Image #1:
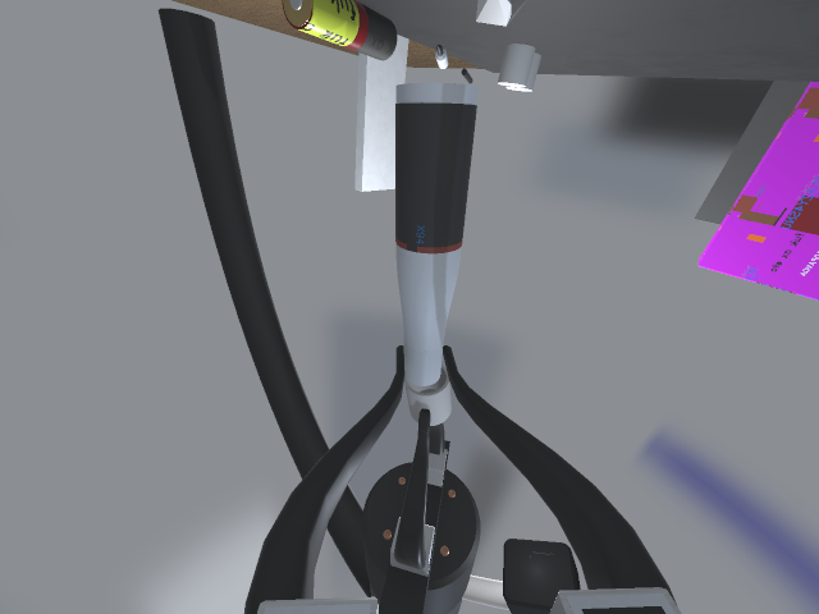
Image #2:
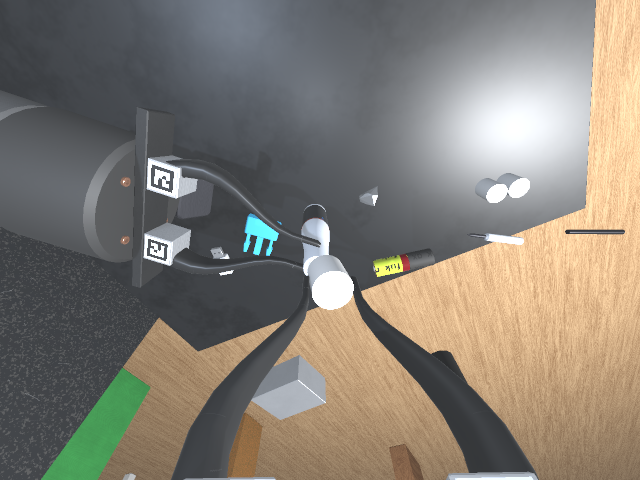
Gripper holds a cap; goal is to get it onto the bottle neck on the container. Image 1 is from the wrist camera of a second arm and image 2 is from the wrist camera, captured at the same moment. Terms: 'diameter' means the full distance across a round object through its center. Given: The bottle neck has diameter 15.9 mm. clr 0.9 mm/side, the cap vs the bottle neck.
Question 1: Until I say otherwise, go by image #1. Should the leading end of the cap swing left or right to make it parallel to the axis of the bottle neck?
Right
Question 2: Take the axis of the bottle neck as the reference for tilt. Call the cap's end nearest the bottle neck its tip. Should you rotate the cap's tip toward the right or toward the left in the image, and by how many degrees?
Toward the right, 8°
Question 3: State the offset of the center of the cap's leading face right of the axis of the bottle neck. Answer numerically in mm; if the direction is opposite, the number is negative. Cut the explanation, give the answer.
2.2
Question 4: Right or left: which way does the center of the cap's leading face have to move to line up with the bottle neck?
Left
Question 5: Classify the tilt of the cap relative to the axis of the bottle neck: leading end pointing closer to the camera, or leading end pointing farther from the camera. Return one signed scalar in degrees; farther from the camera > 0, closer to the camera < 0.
-5
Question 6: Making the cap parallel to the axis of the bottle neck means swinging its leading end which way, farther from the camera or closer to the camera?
Farther
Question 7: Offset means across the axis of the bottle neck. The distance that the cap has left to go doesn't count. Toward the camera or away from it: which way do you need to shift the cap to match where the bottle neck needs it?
Toward
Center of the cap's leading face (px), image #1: (426, 377)
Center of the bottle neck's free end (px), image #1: (421, 373)
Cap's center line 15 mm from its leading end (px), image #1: (429, 398)
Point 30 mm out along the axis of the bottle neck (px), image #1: (419, 421)
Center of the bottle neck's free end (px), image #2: (316, 268)
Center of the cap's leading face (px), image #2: (325, 271)
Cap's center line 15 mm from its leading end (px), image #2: (330, 284)
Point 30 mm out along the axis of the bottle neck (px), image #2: (318, 301)
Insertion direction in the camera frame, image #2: [-0.03, -0.40, 0.92]
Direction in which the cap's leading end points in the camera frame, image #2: [-0.15, -0.29, 0.94]
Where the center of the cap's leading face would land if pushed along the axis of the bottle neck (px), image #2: (324, 266)
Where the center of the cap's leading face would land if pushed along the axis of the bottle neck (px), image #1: (427, 367)
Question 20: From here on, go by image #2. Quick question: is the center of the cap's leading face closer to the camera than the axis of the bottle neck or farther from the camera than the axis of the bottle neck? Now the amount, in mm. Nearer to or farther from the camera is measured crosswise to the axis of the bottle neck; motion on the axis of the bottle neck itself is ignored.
1.0 mm closer
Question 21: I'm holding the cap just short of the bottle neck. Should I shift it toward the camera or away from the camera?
I should shift it away from the camera.
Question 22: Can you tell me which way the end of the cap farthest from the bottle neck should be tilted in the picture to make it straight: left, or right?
Left
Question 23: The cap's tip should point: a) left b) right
b
